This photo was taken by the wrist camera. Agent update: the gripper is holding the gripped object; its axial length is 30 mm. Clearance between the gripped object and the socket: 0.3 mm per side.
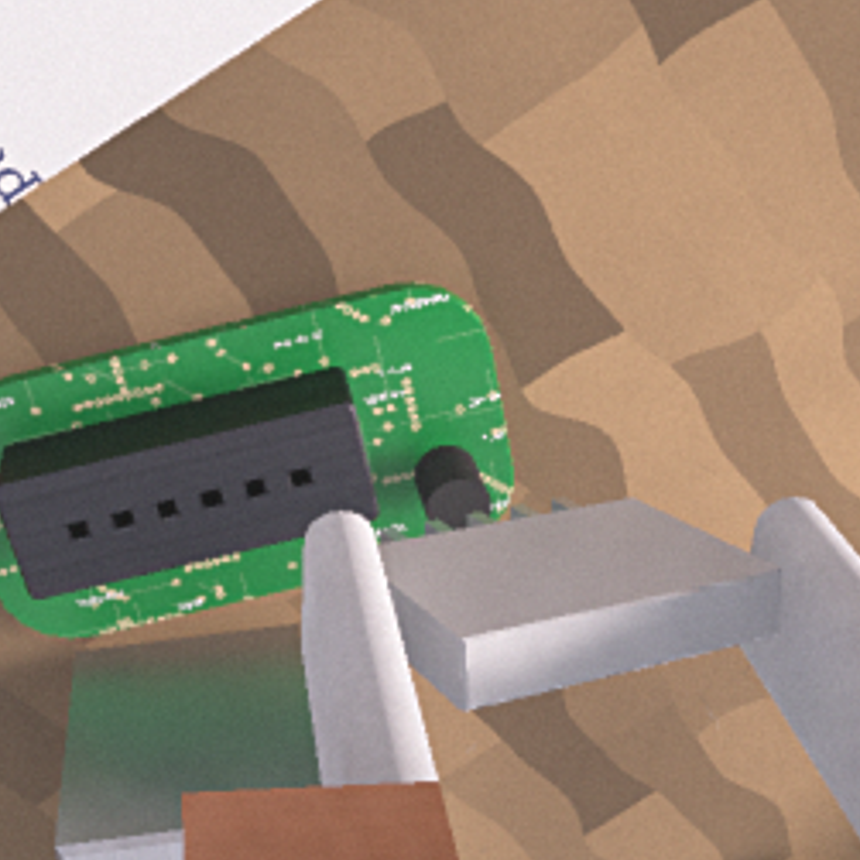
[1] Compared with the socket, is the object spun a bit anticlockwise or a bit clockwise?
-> clockwise
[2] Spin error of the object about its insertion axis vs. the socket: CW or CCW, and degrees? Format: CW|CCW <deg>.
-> CW 13.7
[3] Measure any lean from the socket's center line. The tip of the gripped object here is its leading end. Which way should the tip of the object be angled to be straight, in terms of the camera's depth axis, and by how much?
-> Toward the camera, 10.0°
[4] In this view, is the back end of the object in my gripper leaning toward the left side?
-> No
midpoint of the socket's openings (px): x=189, y=505
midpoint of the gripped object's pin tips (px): x=453, y=523
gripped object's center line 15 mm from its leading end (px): x=532, y=574
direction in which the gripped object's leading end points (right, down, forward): [-0.36, -0.13, 0.92]
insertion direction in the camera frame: [-0.07, -0.37, 0.93]
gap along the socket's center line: 11 mm
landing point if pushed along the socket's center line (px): x=432, y=467
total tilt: 21.6°
